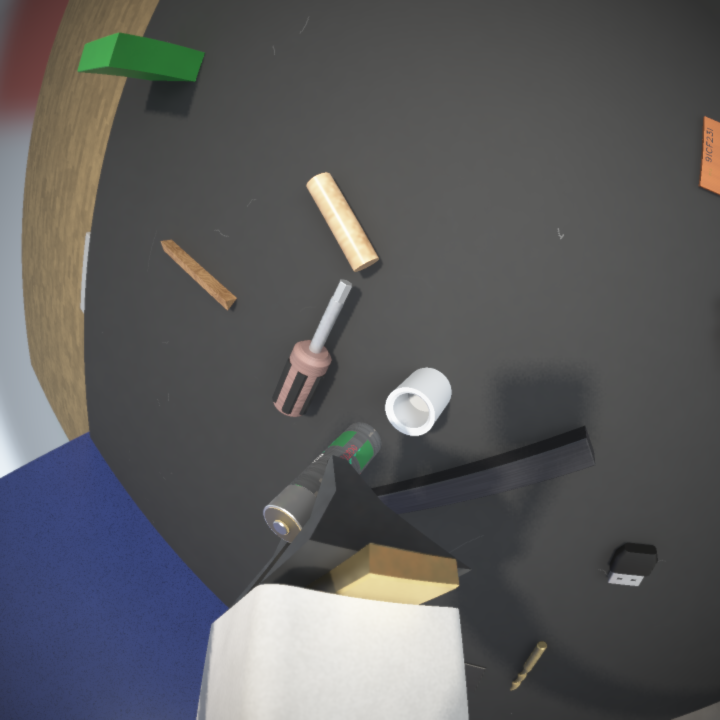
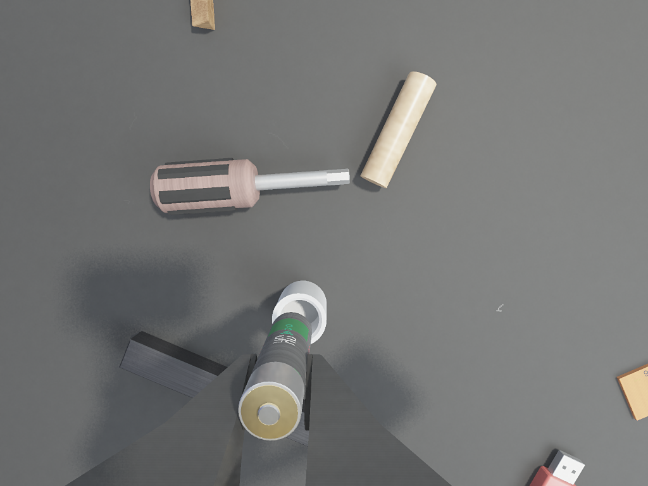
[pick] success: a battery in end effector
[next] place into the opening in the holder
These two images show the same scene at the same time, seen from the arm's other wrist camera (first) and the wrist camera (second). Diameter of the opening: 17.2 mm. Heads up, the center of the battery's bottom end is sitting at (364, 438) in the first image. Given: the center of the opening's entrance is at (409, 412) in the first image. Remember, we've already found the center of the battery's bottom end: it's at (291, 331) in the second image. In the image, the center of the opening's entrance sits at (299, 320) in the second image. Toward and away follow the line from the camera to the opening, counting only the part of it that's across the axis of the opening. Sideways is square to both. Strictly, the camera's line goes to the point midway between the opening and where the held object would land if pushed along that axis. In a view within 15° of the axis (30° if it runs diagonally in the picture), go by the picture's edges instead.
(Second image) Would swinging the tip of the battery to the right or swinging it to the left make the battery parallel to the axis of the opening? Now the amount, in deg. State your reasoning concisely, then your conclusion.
Tip at (291, 331)
50 mm back along its center line: (269, 412)
If it were straight, that would be at (271, 405)
The difference has a component of 0.6 px to the left
At about 4.46 px/mm, that's 0.6 / 4.46 = 0.1 mm
Its rear end leans asin(0.1 / 50) = 0° that way
So: 0 degrees
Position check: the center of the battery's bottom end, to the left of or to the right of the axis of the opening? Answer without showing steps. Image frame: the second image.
left
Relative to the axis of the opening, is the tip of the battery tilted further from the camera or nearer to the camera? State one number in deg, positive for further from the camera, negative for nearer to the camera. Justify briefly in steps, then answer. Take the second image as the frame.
If it were straight, the battery would be seen about 19° from end-on
It's seen about 22° from end-on
Its rear end leans 22 - 19 = 3° further from the camera, so its tip points nearer to the camera
So: -3
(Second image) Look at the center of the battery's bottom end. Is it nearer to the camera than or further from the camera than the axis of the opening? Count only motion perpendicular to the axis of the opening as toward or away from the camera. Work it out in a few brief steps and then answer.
The second image: tip at (291, 331), opening at (299, 320)
The first image: tip at (364, 438), opening at (409, 412)
Let g be the gap along the axis, d the offset away from the second image's camera, and s the offset to the right in the second image
s ≈ -1.8 mm
In the second image it looks 4.3 mm out along the axis: 0.3 g + 0.95 d + 0.02 s = 4.3
In the first image it looks 18.4 mm out along the axis: 0.56 g + 0.2 d - 0.8 s = 18.4
Solving: g = 32.3 mm, d = -5.6 mm
So: nearer
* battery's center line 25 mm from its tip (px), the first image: (329, 476)
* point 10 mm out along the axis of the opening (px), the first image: (400, 422)
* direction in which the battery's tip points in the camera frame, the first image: [0.46, -0.36, 0.81]
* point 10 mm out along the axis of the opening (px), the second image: (297, 327)
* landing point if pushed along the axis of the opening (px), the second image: (298, 306)
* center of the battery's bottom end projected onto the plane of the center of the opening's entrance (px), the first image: (398, 403)
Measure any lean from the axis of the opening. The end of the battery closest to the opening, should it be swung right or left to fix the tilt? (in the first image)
It should be swung right.
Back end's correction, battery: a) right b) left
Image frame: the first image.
b
